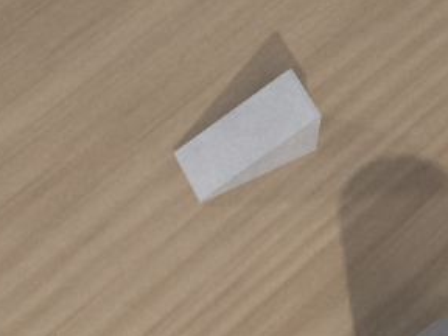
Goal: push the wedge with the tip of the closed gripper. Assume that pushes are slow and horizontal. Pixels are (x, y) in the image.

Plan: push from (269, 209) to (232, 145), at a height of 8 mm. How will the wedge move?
It slides, and turns clockwise by about 30° (seen from above).
